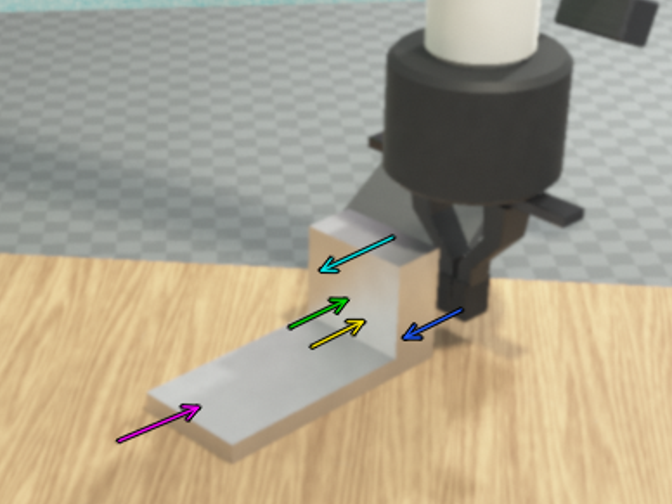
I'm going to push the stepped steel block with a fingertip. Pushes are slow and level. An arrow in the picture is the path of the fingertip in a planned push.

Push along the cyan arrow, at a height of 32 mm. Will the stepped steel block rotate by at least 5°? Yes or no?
Yes
